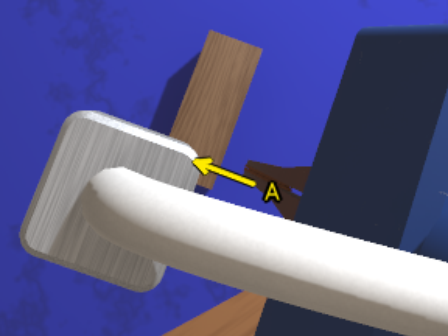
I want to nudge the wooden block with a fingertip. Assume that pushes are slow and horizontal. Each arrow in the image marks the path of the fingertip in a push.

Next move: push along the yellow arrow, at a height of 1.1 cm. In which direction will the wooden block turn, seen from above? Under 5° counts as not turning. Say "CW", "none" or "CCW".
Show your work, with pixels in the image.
The push goes from (253, 183) to (196, 162).
In the image, it goes mostly left.
The center of mass is at (212, 109).
The push's line passes below the center of mass.
Pushing left, below the center of mass, turns it clockwise.
Answer: CW
